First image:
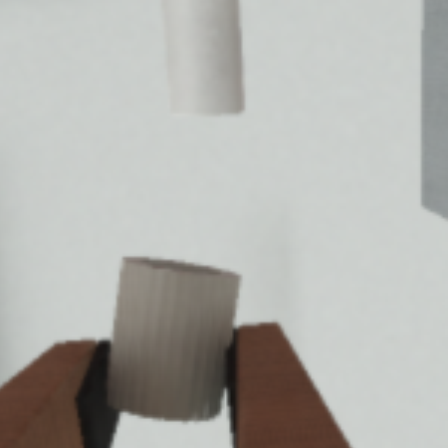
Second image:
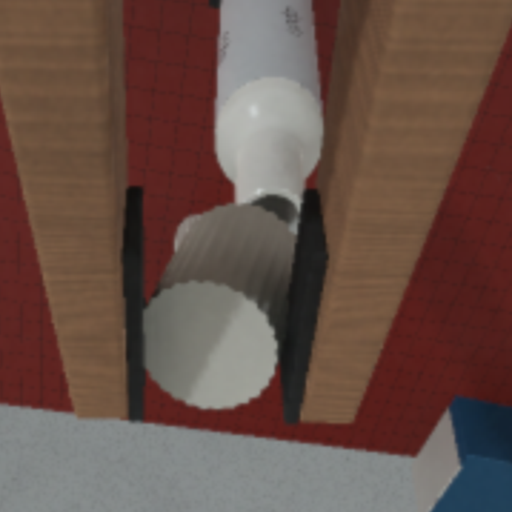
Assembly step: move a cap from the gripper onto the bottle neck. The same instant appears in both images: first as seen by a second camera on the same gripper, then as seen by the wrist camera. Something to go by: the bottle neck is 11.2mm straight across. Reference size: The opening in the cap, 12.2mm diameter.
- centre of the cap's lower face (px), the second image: (241, 266)
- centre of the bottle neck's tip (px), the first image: (208, 114)
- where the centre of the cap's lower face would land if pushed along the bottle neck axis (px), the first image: (170, 117)
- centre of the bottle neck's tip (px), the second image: (271, 221)
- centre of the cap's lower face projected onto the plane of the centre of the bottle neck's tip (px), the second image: (241, 182)

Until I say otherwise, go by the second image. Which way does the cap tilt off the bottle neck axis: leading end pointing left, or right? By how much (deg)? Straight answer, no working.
11° right

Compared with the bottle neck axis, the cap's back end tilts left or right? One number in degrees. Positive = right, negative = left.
-11
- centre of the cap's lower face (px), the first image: (182, 267)

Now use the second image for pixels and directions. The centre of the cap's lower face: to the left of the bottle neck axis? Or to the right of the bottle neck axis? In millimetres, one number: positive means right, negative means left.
-5

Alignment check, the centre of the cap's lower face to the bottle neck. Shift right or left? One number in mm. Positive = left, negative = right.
-5
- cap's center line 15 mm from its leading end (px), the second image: (217, 321)

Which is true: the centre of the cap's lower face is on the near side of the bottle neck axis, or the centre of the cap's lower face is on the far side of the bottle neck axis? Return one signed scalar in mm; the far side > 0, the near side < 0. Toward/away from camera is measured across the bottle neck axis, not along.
-7

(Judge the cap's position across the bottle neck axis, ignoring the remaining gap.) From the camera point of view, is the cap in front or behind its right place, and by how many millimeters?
In front, 7 mm
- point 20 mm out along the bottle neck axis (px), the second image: (273, 299)

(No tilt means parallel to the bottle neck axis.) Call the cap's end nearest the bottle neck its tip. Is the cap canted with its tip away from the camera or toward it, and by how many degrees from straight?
Tip away from the camera, 8°

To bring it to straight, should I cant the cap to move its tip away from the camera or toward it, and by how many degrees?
Tip toward the camera, 8°

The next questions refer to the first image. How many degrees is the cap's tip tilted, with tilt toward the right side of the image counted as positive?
12°
